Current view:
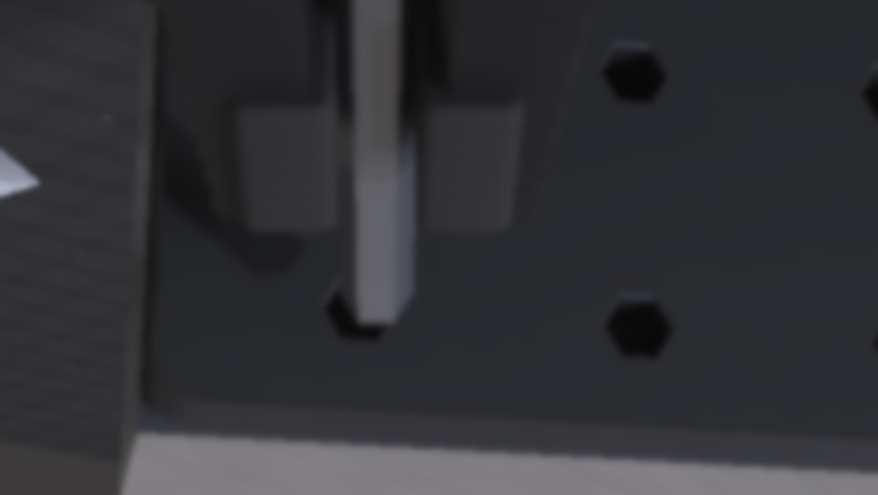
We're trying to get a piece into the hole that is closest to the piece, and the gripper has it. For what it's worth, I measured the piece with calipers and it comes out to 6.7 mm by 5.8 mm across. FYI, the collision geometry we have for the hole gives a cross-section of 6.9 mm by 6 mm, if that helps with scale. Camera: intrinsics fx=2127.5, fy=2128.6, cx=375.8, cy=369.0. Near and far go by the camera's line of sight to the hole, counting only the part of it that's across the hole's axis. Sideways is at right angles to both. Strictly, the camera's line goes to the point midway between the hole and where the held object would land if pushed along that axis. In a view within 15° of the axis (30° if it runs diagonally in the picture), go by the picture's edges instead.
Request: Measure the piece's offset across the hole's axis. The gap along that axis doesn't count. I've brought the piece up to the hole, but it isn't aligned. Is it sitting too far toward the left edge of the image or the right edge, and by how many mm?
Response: The right edge, 1 mm
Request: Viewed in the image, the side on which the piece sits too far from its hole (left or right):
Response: Right
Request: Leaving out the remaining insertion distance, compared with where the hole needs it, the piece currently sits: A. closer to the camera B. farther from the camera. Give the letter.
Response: A
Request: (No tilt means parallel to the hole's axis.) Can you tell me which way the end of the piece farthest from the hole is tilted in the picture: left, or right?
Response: Left
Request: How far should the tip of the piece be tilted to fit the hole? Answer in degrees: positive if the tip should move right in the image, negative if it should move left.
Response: -13°
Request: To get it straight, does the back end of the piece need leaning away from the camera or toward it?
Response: Toward the camera
